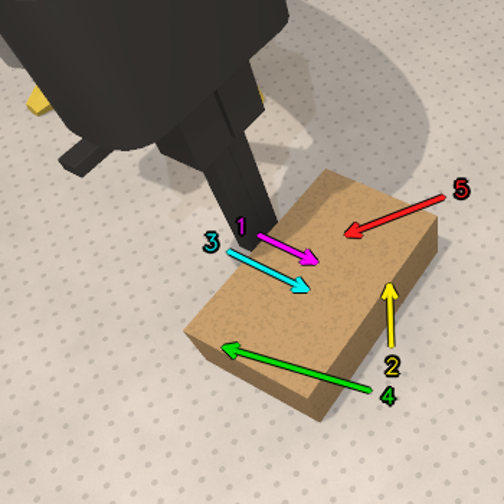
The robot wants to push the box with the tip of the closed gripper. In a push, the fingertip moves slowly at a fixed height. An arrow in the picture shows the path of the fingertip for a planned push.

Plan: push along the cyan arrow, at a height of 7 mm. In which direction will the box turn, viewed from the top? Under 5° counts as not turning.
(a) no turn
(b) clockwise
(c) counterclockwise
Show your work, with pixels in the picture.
The push goes from (229, 251) to (306, 289).
In the picture, it goes mostly right.
The center of mass is at (323, 287). Projected to the push's height, it's at (325, 296).
The push's line passes through the center of mass.
Pushing right, through the center of mass, slides it with almost no turn.
Answer: a
